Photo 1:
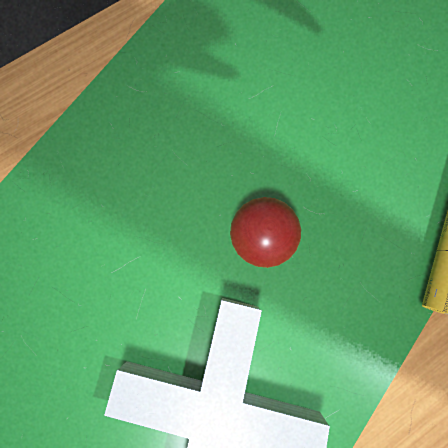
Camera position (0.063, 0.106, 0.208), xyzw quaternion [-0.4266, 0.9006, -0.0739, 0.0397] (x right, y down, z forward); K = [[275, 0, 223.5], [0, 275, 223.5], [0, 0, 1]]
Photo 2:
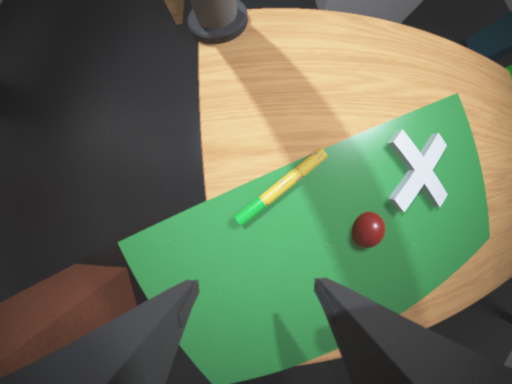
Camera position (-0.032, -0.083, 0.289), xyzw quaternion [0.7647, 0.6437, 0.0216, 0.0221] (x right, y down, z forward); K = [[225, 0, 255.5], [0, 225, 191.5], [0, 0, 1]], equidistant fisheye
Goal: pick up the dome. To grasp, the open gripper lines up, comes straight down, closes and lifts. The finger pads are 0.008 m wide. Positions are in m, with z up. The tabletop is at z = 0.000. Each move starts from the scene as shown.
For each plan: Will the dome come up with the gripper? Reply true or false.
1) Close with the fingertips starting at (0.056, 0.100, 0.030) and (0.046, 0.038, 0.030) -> false
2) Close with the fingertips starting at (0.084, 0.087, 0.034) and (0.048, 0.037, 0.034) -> false
